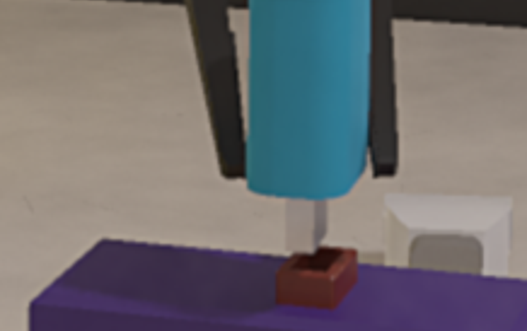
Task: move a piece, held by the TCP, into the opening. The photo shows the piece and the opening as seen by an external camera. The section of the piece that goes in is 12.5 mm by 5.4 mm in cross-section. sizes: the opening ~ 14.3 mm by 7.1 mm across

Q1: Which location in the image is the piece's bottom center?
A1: (306, 242)
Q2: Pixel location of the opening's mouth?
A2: (317, 259)
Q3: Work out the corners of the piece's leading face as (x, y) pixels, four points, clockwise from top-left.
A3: (299, 232), (326, 234), (312, 253), (285, 251)
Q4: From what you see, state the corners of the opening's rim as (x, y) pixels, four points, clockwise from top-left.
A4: (308, 246), (345, 250), (326, 272), (289, 268)
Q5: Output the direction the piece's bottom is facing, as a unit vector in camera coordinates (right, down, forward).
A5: [-0.02, 0.99, 0.13]
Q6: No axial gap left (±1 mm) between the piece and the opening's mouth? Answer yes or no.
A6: No
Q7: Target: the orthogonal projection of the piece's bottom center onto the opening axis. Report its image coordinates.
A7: (317, 236)
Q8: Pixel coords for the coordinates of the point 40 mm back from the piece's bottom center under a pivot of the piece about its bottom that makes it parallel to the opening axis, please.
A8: (310, 32)
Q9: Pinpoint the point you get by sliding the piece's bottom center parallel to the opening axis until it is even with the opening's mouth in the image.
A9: (305, 266)
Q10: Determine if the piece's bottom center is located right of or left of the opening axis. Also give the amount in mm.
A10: Left, 2.2 mm
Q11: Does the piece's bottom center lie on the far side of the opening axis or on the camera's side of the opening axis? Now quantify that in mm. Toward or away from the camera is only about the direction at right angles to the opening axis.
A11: Camera's side, 4.1 mm
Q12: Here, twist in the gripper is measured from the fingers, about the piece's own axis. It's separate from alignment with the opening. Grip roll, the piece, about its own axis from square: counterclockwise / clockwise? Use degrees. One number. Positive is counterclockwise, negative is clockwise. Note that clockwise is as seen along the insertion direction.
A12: -18.0
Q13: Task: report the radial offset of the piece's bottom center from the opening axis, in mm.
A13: 4.7 mm
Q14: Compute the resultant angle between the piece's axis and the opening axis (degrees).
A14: 0.0°
